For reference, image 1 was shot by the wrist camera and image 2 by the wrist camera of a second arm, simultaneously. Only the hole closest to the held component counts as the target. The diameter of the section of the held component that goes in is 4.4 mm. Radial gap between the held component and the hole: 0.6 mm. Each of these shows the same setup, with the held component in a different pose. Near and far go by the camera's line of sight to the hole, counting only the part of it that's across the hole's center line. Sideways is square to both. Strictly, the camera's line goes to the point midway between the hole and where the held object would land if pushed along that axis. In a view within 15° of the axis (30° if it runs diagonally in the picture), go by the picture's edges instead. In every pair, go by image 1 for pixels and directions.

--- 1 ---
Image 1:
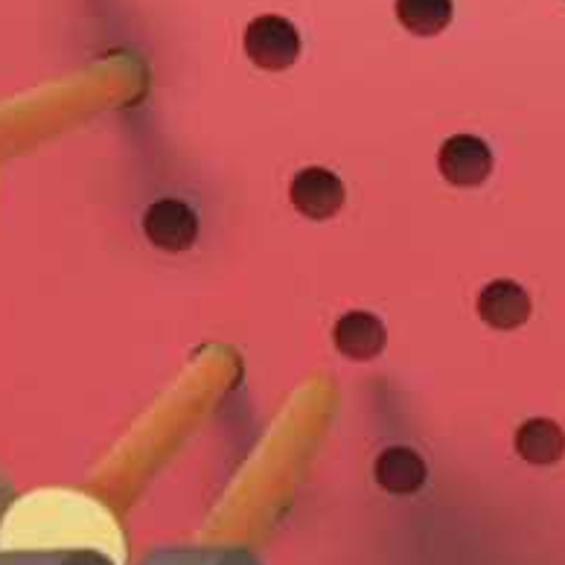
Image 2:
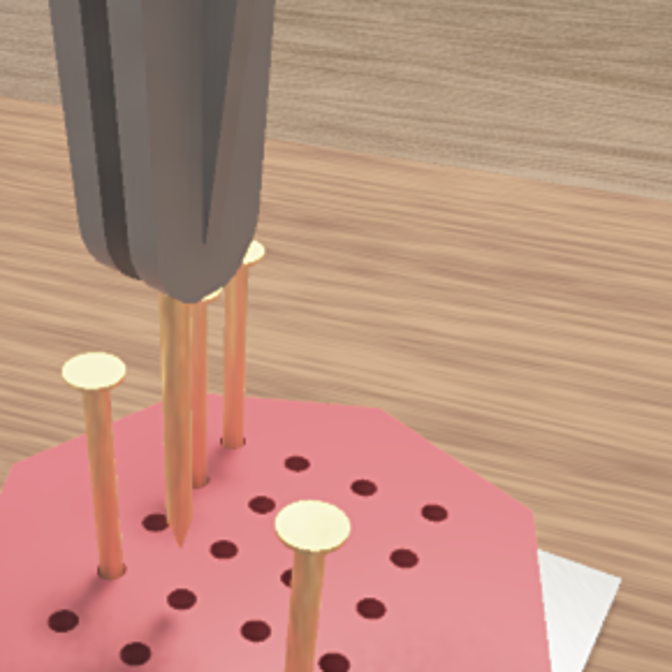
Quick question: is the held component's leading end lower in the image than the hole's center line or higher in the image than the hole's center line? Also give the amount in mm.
0.0 mm

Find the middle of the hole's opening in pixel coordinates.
(359, 335)

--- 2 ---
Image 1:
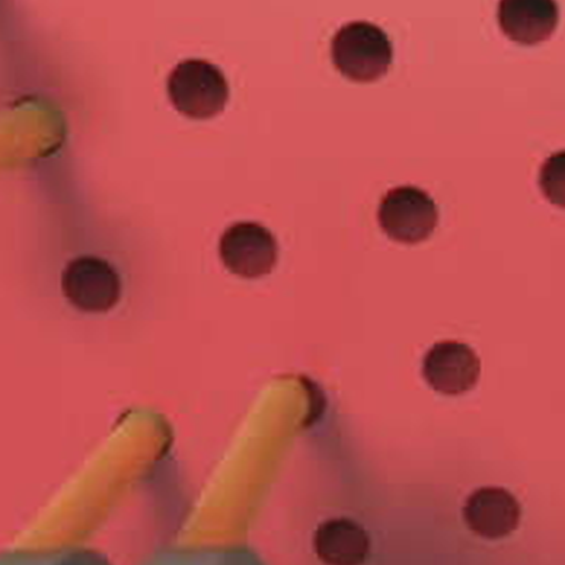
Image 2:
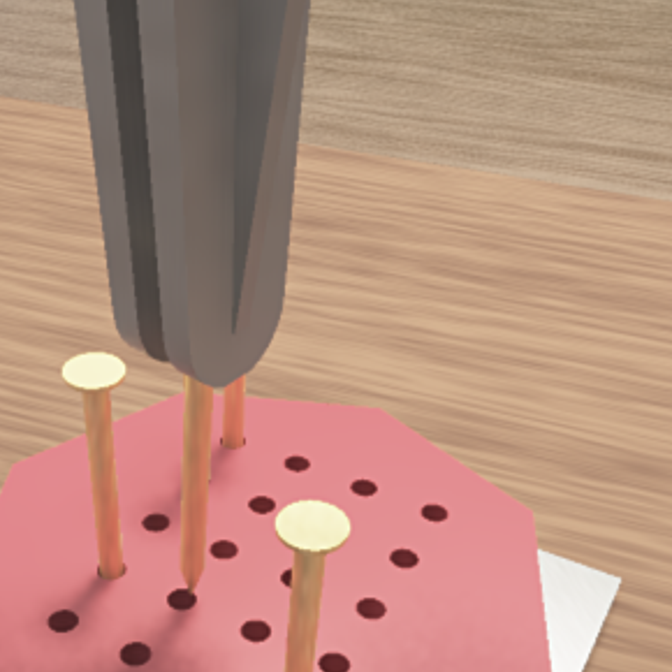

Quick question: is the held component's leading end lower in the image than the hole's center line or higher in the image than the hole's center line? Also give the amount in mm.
higher, 2.3 mm

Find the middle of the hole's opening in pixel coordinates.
(296, 401)

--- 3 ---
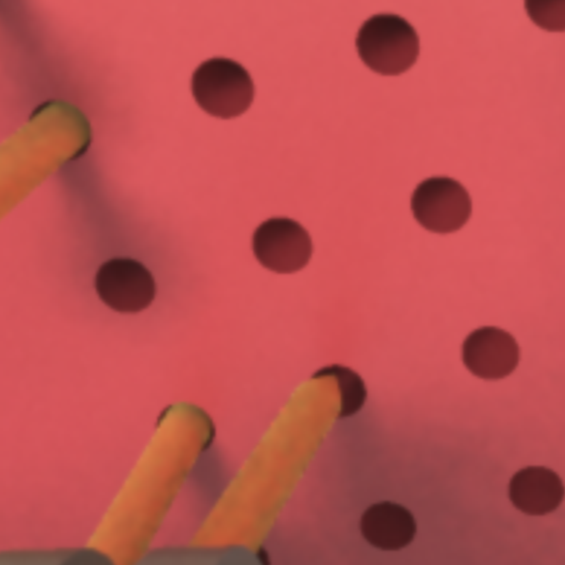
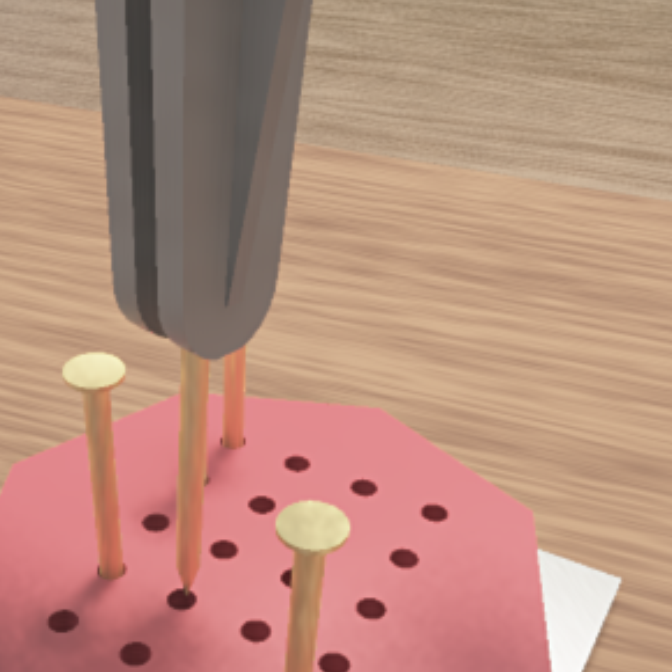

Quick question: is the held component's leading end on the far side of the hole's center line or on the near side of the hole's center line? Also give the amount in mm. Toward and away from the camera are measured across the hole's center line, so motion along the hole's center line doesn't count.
near side, 1.3 mm

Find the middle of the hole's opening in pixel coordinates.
(337, 391)

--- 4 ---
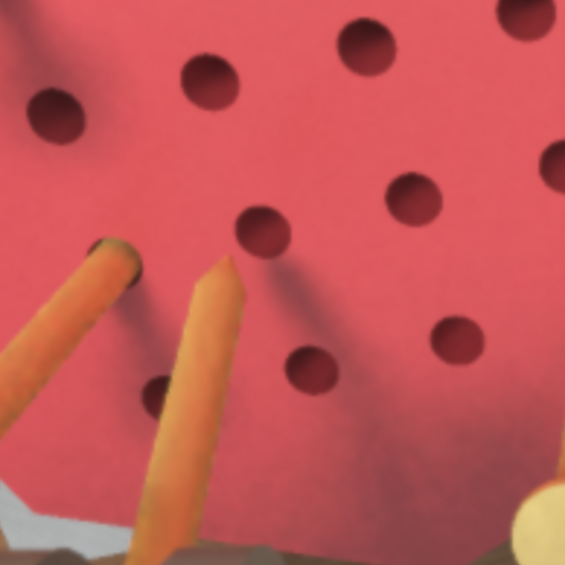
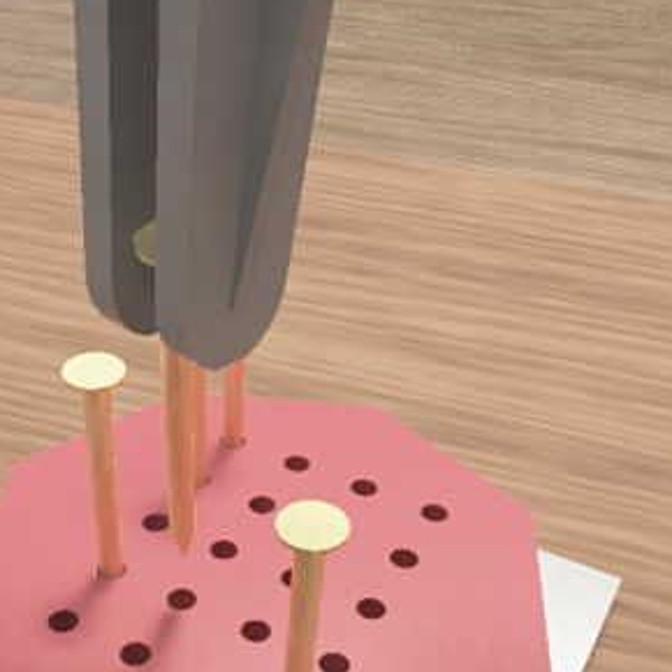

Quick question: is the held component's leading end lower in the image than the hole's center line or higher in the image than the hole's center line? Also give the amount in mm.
higher, 1.3 mm

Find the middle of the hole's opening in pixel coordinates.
(262, 232)
